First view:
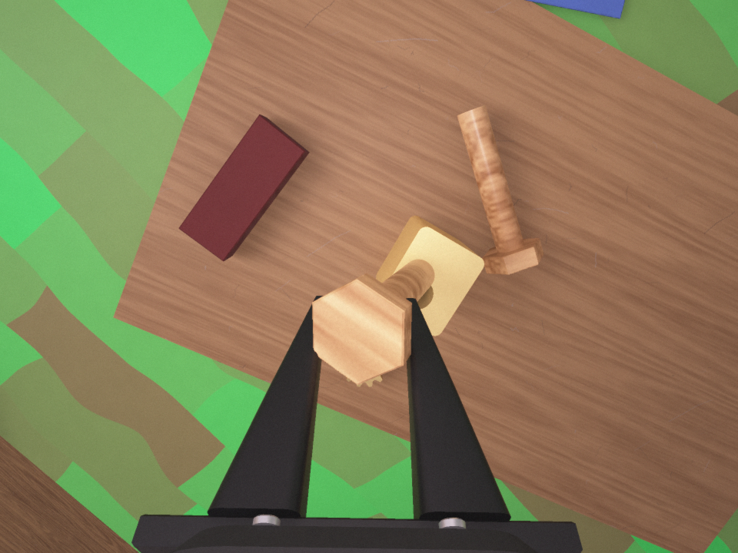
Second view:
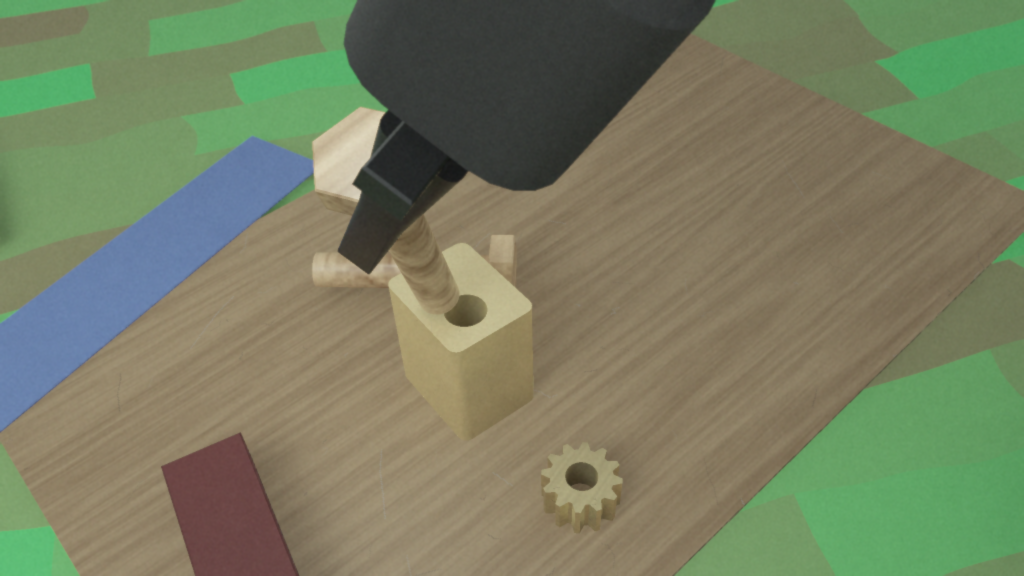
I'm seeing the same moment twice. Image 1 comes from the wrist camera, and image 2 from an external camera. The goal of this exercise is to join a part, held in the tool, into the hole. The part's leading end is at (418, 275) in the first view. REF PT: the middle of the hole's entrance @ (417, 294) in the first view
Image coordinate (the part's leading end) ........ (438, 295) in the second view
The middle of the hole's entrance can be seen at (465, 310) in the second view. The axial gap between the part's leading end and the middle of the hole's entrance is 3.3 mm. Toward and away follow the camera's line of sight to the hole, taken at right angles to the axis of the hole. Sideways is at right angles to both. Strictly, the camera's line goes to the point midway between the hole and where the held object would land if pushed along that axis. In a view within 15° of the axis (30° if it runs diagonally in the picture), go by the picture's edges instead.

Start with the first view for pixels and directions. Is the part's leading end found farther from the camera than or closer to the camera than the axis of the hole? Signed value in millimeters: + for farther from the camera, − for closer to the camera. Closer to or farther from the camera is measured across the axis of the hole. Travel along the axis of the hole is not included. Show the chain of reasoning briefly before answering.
The first view: tip at (418, 275), hole at (417, 294)
The second view: tip at (438, 295), hole at (465, 310)
Let g be the gap along the axis, d the offset away from the first view's camera, and s the offset to the right in the first view
s ≈ 3.6 mm
In the first view it looks -7.1 mm out along the axis: 0.28 g + 0.96 d - 0.03 s = -7.1
In the second view it looks 5.5 mm out along the axis: 0.68 g - 0.08 d + 0.73 s = 5.5
Solving: g = 3.3 mm, d = -8.2 mm
So: -8.2
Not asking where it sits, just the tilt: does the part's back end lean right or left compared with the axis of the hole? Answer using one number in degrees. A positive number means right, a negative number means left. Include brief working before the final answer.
Tip at (418, 275)
50 mm back along its center line: (384, 307)
If it were straight, that would be at (435, 311)
The difference has a component of 45.4 px left
At about 3.21 px/mm, that's 45.4 / 3.21 = 14.1 mm
Its back end leans asin(14.1 / 50) = 16° that way, so its tip points right
So: -16
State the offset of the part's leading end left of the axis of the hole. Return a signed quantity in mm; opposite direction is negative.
-3.6
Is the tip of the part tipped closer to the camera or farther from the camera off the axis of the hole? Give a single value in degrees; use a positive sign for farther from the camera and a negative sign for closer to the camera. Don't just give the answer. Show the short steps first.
Tip at (418, 275)
50 mm back along its center line: (384, 307)
If it were straight, that would be at (435, 311)
The difference has a component of 20.2 px closer to the camera
At about 3.07 px/mm, that's 20.2 / 3.07 = 6.6 mm
Its back end leans asin(6.6 / 50) = 8° that way, so its tip points farther from the camera
So: 8
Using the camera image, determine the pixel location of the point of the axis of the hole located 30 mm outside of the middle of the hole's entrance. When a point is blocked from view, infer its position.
(425, 315)
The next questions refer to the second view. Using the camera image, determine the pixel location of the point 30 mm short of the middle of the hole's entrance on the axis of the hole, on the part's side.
(458, 240)
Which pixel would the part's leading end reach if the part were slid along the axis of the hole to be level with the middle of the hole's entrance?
(439, 302)
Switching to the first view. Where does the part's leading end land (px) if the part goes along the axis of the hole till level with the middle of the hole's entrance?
(418, 273)
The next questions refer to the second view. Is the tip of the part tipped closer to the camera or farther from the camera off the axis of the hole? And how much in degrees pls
16° farther
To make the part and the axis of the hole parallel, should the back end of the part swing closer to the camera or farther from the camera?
Farther
